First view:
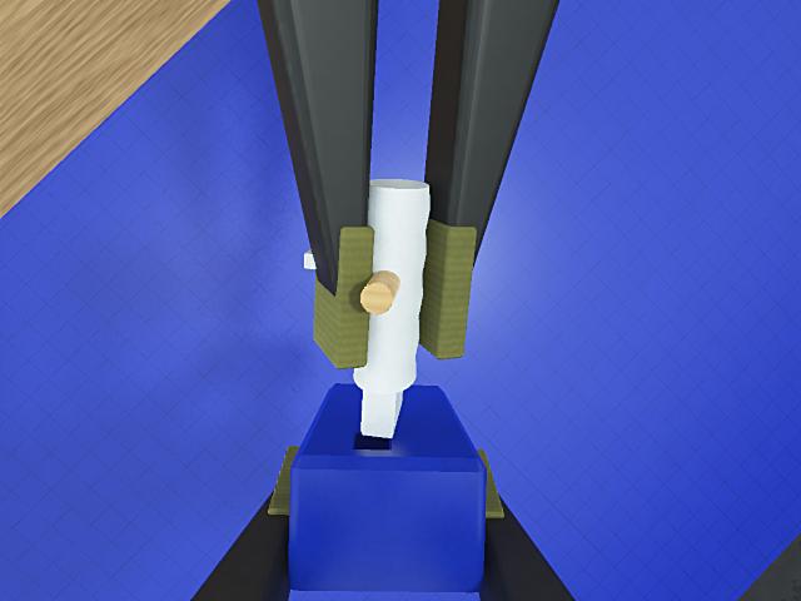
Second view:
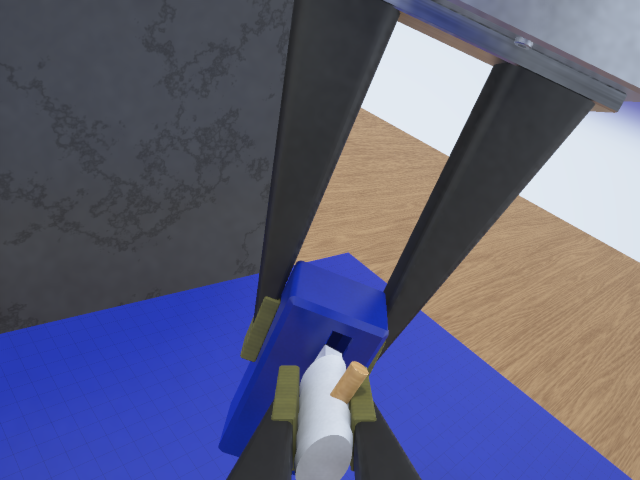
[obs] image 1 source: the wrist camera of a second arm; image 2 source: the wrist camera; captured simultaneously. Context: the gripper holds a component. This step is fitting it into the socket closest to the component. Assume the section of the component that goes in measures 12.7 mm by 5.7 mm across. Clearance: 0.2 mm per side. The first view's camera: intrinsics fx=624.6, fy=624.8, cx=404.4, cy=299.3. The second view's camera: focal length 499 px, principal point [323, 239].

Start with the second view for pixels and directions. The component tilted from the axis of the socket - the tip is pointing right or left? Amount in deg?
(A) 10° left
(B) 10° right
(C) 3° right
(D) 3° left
D
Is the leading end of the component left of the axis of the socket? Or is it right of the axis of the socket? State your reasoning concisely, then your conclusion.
Tip at [322, 363], socket at [333, 350]
Gap along the axis ≈ 2.2 mm
Pushed straight in, it lands at [322, 358]
Its miss has a component of 10.3 px left
Scale that way ≈ 3.31 px/mm
Offset = 10.3 / 3.31 = 3.1 mm
Final answer: left
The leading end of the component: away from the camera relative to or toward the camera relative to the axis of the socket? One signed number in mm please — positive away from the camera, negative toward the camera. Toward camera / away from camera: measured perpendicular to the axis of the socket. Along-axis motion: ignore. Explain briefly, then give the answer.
The second view: tip at [322, 363], socket at [333, 350]
The first view: tip at [382, 421], socket at [371, 439]
Let g be the gap along the axis, d the offset away from the second view's camera, and s the offset to the right in the second view
s ≈ -3.1 mm
In the second view it looks 4.0 mm out along the axis: 0.67 g + 0.75 d + 0.01 s = 4.0
In the first view it looks 3.2 mm out along the axis: 0.97 g + 0.23 d - 0.08 s = 3.2
Solving: g = 2.2 mm, d = 3.4 mm
Final answer: +3.4
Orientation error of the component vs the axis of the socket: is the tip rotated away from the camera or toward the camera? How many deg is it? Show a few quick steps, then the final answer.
If it were straight, the component would be seen about 43° from end-on
It's seen about 29° from end-on
Its tail end leans 43 - 29 = 14° toward the camera, so its tip points away from the camera
Final answer: away, 14°
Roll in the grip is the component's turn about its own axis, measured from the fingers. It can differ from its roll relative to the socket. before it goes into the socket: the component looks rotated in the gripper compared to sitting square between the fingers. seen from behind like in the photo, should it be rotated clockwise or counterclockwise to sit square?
counterclockwise
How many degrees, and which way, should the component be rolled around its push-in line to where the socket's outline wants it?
8° counterclockwise.
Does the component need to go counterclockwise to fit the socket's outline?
Yes
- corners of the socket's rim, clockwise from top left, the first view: [356, 430], [388, 430], [389, 449], [352, 448]
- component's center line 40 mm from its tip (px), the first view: [396, 206]
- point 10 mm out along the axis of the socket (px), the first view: [373, 383]
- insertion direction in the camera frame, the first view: [-0.03, 1.00, 0.03]
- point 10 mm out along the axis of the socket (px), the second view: [332, 374]
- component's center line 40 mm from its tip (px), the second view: [323, 453]
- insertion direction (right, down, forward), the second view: [0.06, -0.49, 0.87]
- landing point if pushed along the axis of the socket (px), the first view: [381, 433]
